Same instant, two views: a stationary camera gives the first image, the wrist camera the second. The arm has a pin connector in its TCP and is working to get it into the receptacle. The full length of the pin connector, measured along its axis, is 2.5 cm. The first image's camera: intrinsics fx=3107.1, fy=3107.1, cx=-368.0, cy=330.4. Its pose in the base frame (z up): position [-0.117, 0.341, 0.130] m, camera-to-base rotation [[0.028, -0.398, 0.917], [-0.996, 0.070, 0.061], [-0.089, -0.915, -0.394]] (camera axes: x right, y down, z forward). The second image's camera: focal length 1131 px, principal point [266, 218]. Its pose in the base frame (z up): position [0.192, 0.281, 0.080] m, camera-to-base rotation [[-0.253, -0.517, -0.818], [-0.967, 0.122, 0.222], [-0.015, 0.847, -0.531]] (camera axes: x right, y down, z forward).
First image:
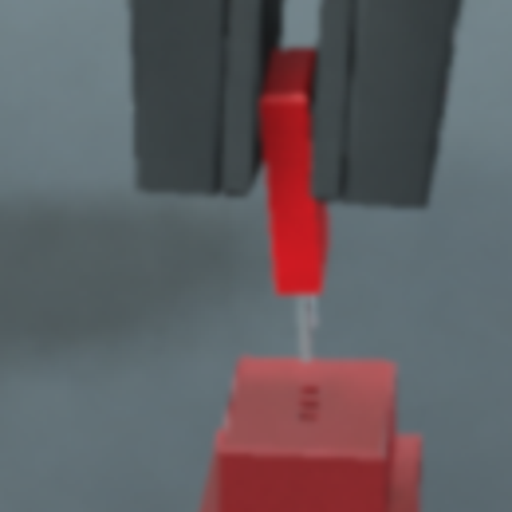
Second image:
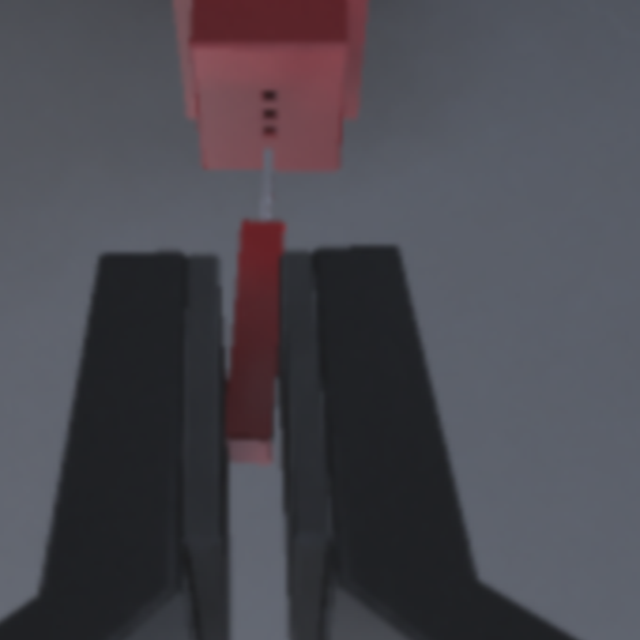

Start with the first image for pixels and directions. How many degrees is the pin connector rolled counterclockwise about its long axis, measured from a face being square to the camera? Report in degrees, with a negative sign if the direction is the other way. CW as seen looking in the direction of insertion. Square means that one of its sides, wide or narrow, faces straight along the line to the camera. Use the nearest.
-6.8
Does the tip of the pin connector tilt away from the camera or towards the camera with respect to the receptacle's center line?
away
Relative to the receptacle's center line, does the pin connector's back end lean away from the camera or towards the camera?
towards
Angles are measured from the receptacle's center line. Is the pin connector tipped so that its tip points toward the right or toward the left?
Its tip points toward the right.
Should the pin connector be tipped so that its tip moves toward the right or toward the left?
Its tip should move toward the left.
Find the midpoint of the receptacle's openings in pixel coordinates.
[309, 402]
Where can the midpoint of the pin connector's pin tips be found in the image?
[309, 342]
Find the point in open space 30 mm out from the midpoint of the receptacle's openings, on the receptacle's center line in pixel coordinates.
[307, 54]
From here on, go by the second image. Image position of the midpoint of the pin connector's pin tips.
[269, 164]
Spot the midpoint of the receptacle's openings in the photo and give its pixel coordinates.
[269, 114]
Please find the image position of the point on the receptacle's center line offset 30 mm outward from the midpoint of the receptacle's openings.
[264, 439]
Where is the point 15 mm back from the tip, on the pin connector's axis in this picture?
[257, 332]
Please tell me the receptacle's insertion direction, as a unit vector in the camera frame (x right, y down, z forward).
[0.02, -0.85, 0.53]
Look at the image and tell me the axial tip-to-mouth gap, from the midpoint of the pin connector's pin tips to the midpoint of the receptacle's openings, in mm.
5
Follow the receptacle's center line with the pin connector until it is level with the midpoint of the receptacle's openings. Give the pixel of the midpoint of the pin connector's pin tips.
[270, 114]
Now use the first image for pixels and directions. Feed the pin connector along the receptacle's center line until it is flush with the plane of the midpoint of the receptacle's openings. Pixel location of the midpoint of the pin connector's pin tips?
[309, 402]
